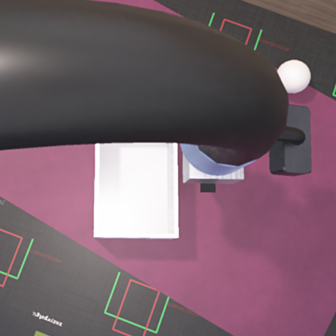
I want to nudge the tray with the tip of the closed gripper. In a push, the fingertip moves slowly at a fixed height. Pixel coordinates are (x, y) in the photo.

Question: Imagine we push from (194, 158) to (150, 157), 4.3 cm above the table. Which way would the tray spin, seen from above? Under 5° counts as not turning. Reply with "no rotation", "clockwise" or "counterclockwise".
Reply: counterclockwise
